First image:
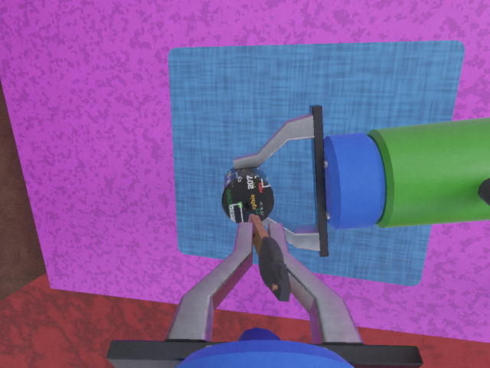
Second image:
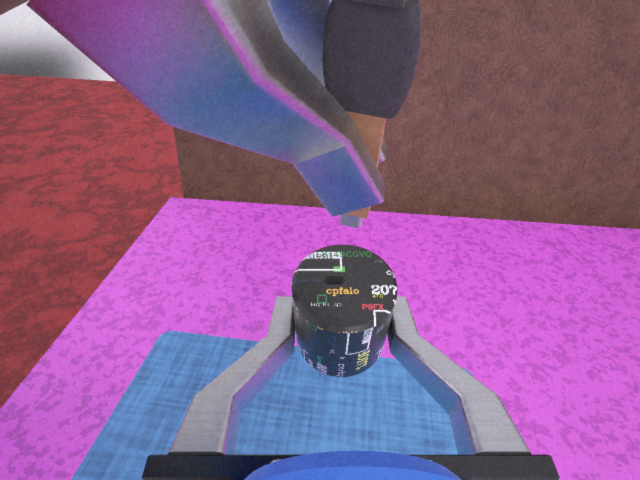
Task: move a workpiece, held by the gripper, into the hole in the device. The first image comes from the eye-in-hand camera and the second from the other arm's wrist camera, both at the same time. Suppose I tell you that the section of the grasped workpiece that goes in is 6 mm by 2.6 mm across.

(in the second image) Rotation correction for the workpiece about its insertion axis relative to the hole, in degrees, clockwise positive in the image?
-16
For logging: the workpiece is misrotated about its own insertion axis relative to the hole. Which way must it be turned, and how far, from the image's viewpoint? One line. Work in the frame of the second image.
counterclockwise 16 degrees
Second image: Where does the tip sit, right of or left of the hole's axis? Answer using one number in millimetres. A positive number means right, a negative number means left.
3.5
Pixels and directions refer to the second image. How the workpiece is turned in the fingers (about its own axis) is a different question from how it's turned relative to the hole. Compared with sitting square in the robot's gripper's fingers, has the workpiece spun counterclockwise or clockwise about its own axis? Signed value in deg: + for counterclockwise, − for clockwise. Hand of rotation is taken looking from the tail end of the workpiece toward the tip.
-8
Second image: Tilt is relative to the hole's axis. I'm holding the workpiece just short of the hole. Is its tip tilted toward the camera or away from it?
Away from the camera.
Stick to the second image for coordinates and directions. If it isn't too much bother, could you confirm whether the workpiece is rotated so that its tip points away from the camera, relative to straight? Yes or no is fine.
Yes
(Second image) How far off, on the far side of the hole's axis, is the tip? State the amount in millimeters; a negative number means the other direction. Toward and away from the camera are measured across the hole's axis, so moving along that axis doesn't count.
-0.9
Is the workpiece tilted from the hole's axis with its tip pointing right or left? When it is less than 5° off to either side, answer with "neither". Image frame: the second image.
neither
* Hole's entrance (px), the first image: (247, 206)
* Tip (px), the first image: (251, 218)
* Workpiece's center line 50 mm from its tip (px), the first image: (272, 267)
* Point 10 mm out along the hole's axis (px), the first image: (247, 212)
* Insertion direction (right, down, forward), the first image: [-0.05, -0.28, 0.96]
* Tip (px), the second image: (350, 222)
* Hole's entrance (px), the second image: (333, 279)
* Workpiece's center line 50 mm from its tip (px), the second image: (372, 30)
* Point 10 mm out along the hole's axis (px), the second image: (334, 260)
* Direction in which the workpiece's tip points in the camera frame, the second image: [-0.01, 0.56, 0.83]
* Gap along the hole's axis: 27.6 mm
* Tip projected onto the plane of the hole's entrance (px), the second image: (345, 282)
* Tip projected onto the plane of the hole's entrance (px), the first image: (248, 201)
